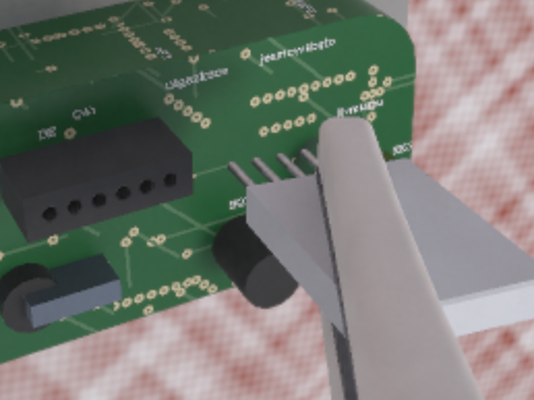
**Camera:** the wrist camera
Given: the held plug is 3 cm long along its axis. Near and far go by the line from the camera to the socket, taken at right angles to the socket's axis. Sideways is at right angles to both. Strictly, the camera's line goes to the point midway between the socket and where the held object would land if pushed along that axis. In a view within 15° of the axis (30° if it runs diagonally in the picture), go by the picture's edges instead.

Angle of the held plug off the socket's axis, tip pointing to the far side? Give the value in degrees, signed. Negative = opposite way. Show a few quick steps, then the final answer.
If it were straight, the held plug would be seen about 42° from end-on
It's seen about 35° from end-on
Its tail end leans 42 - 35 = 7° to the near side, so its tip points to the far side
Final answer: +7
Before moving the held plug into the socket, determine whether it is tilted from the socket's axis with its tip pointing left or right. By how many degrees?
1° right
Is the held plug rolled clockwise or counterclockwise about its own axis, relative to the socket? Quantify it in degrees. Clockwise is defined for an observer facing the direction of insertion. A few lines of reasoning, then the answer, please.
Across its tip, its midline runs from (228, 166) to (354, 145)
Matched to the socket, that would run from (228, 171) to (354, 140)
So it's rolled about 4° clockwise
Final answer: 4° clockwise
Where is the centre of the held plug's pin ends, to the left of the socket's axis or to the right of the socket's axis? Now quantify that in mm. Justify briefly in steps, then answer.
Tip at (292, 155), socket at (111, 197)
Gap along the axis ≈ 7.2 mm
Pushed straight in, it lands at (258, 123)
Its miss has a component of 158.1 px right
Scale that way ≈ 10.0 px/mm
Offset = 158.1 / 10.0 = 15.8 mm
Final answer: 15.8 mm right
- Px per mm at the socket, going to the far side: 8.1
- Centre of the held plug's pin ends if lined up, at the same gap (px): (139, 234)
